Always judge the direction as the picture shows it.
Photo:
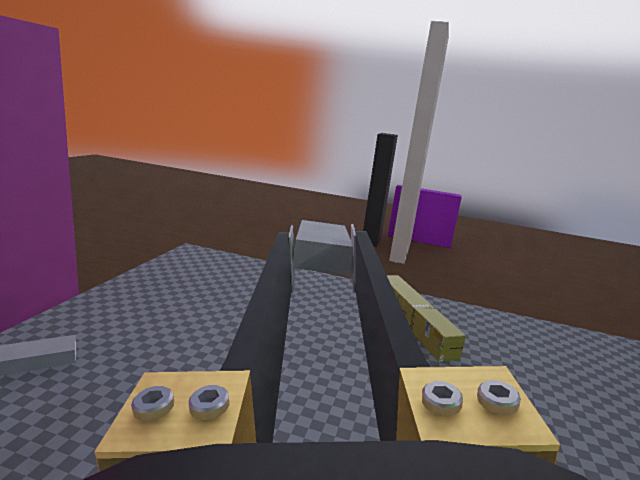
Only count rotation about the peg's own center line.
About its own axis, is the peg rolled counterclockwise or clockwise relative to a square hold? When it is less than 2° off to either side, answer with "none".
clockwise

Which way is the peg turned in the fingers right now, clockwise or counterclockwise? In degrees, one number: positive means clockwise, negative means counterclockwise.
+8.8
